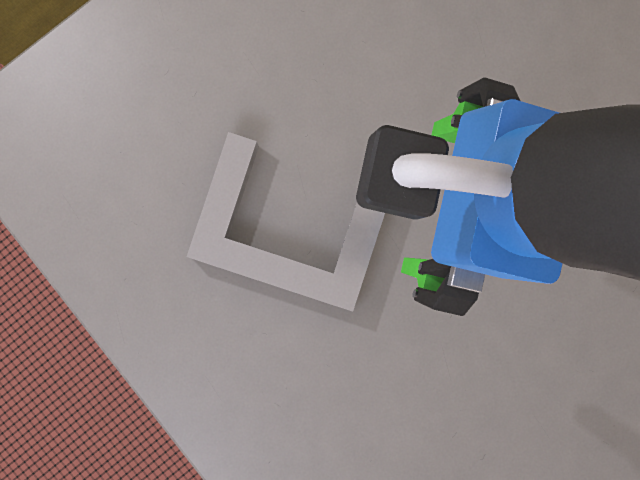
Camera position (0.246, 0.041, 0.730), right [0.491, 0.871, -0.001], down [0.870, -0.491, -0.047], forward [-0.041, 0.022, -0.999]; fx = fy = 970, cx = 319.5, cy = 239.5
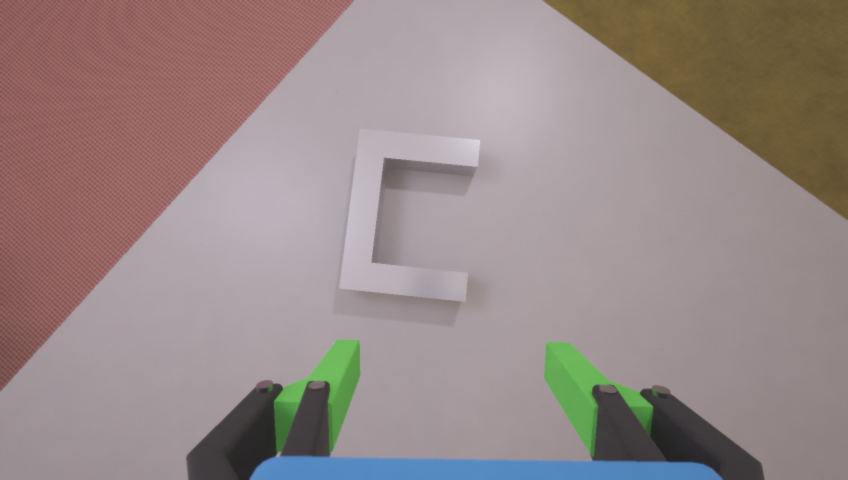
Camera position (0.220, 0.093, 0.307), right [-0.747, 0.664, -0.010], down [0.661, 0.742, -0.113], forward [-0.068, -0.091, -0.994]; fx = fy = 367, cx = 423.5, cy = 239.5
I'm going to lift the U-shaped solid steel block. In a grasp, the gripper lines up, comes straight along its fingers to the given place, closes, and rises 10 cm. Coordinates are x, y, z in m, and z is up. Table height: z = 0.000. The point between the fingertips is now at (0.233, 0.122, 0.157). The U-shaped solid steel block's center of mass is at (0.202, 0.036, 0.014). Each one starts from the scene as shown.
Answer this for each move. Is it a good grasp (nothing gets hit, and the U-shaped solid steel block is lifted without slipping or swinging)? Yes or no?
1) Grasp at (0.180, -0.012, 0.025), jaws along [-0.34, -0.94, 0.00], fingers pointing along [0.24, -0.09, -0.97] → No
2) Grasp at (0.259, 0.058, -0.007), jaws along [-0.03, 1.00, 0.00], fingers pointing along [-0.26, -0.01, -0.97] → No
